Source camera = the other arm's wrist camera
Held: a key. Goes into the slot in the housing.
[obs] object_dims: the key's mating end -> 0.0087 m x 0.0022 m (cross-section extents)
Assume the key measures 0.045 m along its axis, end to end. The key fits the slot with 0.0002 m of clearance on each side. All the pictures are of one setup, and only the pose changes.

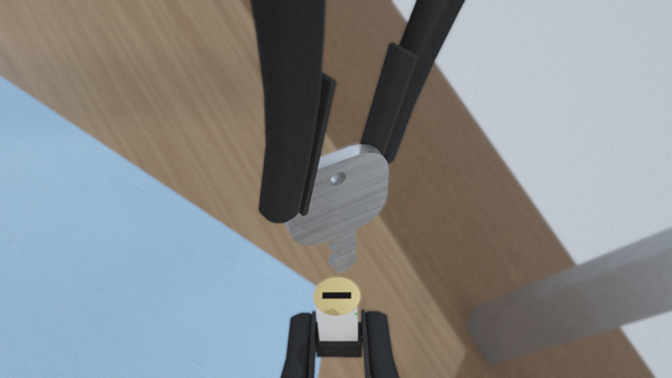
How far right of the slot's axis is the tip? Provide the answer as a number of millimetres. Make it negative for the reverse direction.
+1.9
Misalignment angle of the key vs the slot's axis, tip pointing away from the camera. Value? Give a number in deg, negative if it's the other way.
+10
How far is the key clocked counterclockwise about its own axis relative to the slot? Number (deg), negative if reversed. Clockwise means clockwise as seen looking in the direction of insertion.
+27
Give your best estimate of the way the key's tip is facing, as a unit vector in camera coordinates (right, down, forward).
[0.05, 0.67, 0.74]
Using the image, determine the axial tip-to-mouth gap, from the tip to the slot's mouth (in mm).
11.2 mm

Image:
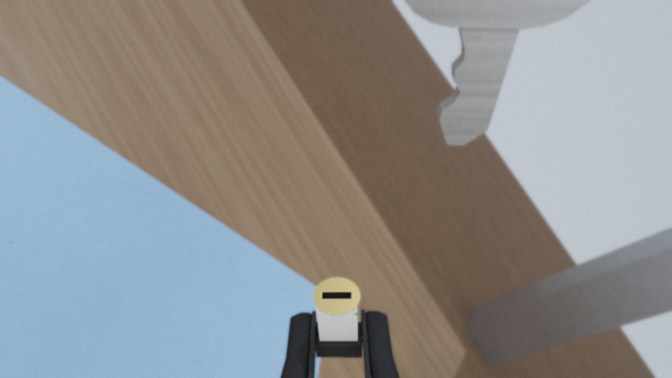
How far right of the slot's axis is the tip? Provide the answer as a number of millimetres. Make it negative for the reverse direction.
+23.8
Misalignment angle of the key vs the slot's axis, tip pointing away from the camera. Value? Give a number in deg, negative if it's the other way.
+5
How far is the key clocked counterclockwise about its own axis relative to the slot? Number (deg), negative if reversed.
0
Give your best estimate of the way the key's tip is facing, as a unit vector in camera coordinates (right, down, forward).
[-0.01, 0.74, 0.68]
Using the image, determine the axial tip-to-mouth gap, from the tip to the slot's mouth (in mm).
69.2 mm

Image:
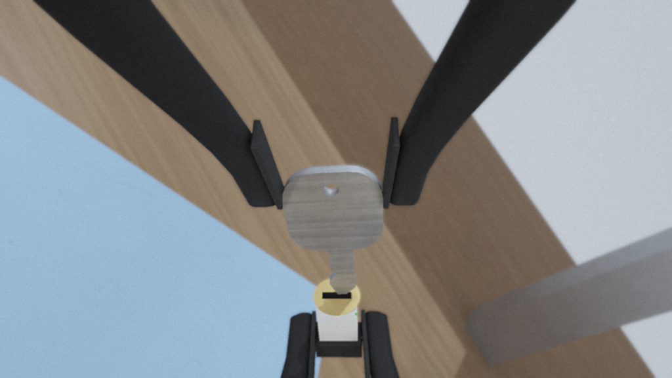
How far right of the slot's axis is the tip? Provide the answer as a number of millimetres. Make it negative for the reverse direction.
+1.8
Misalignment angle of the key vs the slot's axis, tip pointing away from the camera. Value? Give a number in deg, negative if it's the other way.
-3
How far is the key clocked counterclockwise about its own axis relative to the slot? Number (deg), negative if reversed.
0
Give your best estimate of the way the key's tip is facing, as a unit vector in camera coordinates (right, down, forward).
[0.08, 0.82, 0.57]
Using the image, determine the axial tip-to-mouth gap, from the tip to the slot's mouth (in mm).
0.3 mm

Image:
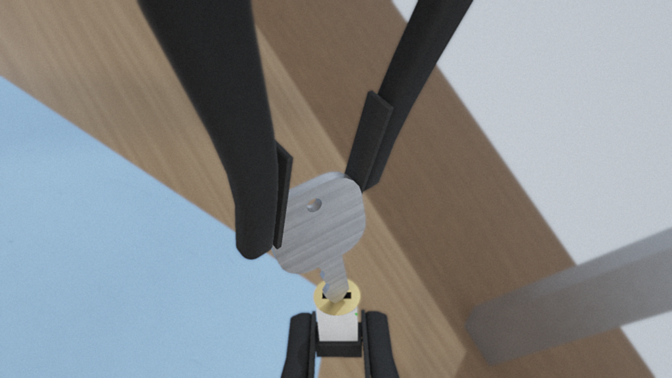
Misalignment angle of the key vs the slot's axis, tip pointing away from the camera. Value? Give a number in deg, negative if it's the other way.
+1
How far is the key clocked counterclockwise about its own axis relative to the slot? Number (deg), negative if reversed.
+30
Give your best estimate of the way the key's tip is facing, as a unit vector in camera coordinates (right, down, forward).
[0.16, 0.76, 0.62]
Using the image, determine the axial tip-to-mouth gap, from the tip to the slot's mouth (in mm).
0.3 mm

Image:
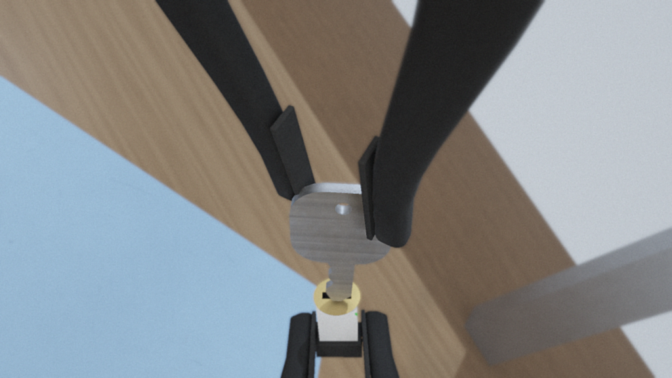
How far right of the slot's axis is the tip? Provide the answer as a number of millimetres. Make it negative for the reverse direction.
-0.1
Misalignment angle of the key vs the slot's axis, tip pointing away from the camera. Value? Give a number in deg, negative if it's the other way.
+5
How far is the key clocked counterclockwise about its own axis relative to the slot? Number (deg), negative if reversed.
-1
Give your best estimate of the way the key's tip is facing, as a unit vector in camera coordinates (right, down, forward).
[-0.04, 0.74, 0.67]
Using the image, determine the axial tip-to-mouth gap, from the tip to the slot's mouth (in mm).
0.9 mm

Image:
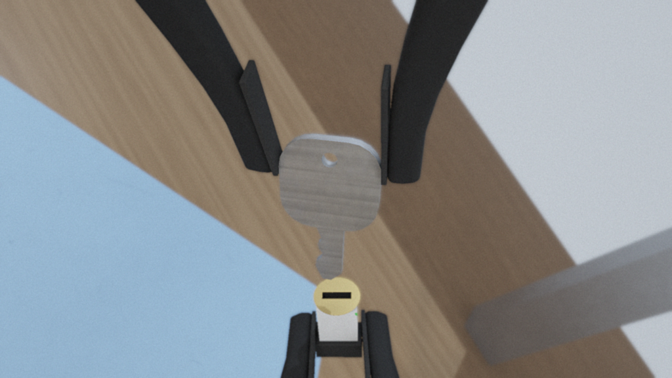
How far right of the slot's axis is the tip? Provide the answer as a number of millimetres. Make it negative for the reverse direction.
-2.4
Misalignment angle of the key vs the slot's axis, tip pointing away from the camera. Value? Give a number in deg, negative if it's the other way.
-6
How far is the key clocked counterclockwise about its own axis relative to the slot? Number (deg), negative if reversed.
-9
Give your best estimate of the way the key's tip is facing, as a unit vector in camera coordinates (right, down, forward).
[-0.03, 0.85, 0.52]
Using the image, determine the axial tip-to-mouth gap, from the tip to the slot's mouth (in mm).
8.6 mm

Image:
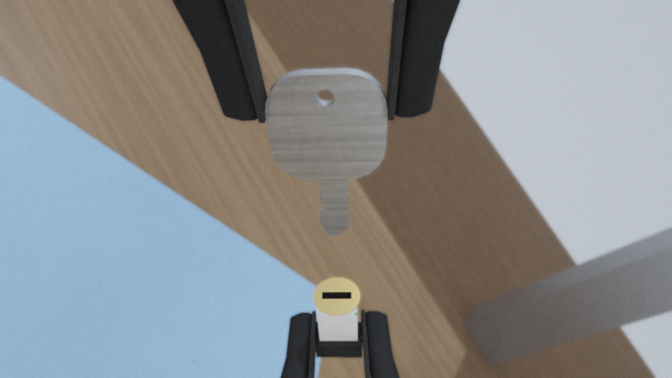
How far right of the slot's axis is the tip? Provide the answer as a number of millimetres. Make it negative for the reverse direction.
0.0
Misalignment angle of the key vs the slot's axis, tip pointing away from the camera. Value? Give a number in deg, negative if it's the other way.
0
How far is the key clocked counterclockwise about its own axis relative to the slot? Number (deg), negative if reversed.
0
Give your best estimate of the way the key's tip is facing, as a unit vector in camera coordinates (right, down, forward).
[0.04, 0.79, 0.61]
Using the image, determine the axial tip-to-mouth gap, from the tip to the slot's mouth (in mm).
27.1 mm

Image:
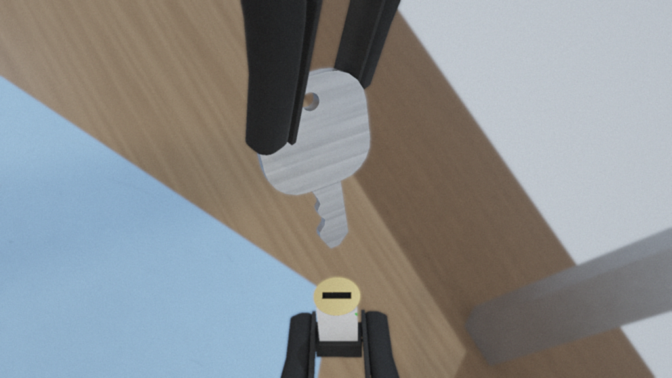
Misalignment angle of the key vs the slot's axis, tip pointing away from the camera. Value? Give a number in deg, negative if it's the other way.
-6
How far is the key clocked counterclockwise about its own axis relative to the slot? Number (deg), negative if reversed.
+28
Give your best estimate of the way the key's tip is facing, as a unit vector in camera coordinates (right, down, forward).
[0.14, 0.84, 0.52]
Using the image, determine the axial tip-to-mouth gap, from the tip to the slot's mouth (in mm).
26.7 mm
